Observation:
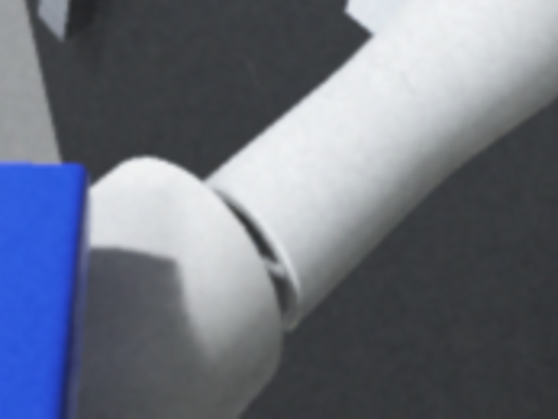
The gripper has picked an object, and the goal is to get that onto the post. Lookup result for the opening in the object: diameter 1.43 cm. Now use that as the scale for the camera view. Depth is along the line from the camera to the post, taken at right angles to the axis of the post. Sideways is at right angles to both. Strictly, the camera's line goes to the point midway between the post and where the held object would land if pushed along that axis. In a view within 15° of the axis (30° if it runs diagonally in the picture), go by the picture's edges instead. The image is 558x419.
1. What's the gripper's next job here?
Tilt the object's back end 10° away from the camera, pivoting on its leading end. Move the object 1.9 mm down in the image and 1.0 mm toward the camera. Then push it straight on.
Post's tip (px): (241, 258)
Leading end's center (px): (187, 272)
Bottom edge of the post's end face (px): (291, 330)
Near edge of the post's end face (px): (270, 233)
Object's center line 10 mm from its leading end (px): (100, 353)
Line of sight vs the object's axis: 56°
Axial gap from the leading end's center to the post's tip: 4.1 mm
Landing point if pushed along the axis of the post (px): (223, 241)
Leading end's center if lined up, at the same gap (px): (206, 290)
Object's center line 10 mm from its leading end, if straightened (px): (90, 357)
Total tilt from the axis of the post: 10°
